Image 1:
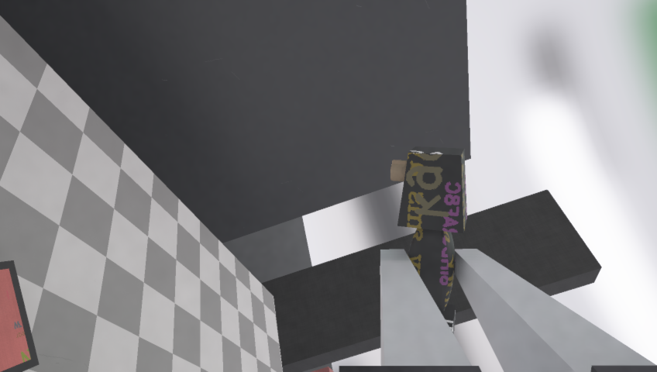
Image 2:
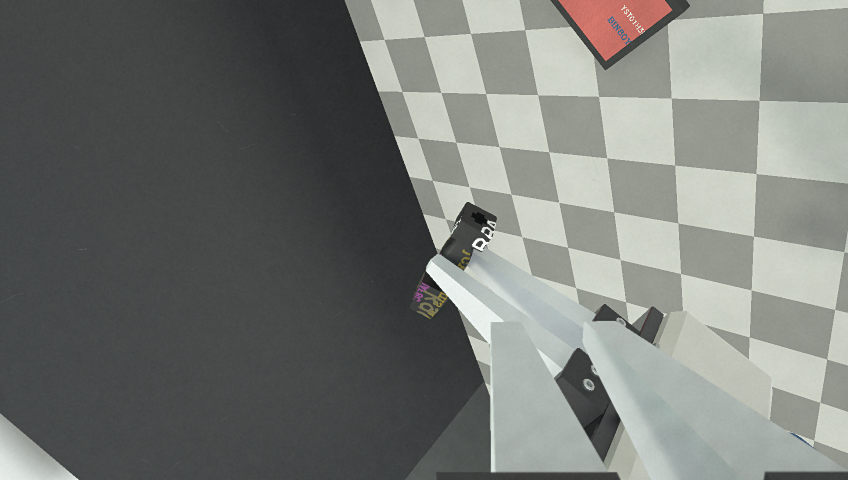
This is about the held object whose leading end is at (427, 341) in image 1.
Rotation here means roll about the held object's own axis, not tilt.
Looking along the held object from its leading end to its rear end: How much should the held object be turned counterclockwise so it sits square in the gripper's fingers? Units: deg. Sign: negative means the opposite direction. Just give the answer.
-20
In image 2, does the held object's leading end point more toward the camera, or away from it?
toward
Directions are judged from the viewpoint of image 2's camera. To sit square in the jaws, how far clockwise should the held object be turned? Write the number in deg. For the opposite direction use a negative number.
20
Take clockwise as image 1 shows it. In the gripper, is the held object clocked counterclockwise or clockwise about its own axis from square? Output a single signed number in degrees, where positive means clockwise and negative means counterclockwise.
20
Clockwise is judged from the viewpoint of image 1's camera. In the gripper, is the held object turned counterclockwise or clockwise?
clockwise
